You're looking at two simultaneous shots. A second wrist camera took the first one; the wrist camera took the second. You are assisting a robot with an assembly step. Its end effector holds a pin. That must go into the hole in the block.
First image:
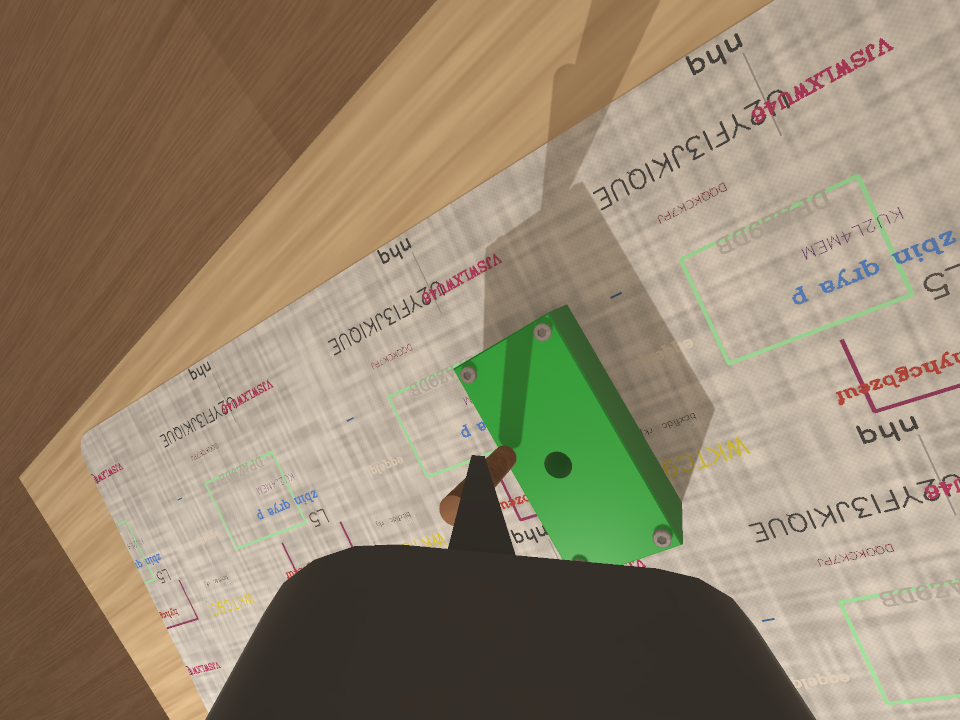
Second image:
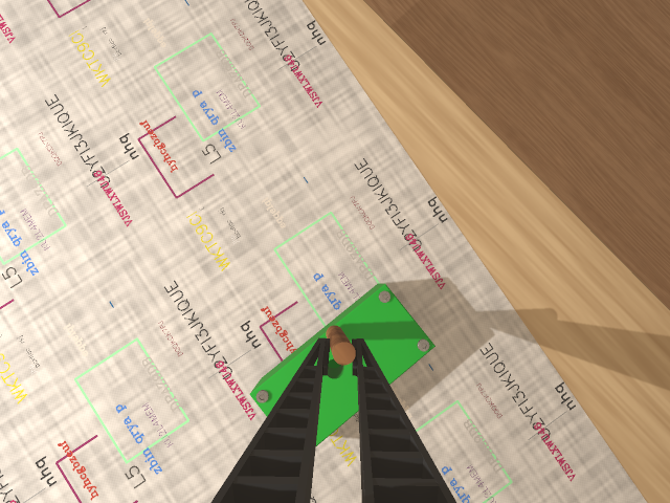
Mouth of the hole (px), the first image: [558, 465]
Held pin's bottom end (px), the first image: [505, 457]
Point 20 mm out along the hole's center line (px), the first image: [546, 485]
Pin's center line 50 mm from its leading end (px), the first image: [459, 505]
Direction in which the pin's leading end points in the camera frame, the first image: [0.33, -0.12, 0.94]
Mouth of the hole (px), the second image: [334, 368]
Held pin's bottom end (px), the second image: [334, 333]
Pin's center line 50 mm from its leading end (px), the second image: [343, 351]
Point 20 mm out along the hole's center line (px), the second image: [334, 377]
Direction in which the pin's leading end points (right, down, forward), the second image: [-0.10, 0.06, 0.99]
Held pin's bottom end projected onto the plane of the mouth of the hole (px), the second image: [334, 332]
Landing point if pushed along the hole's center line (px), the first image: [508, 452]
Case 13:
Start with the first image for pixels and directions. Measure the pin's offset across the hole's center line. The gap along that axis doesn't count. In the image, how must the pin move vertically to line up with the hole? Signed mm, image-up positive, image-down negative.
-2.3 mm
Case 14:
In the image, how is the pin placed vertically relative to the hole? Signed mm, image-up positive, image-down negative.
+2.3 mm
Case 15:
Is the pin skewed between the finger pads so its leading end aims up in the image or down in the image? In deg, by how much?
Down, 6 degrees
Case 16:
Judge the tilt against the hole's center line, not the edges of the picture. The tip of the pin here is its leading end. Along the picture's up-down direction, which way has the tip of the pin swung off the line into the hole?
Downward
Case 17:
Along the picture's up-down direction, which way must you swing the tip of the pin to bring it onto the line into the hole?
Upward
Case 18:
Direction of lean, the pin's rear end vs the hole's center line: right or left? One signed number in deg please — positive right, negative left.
1
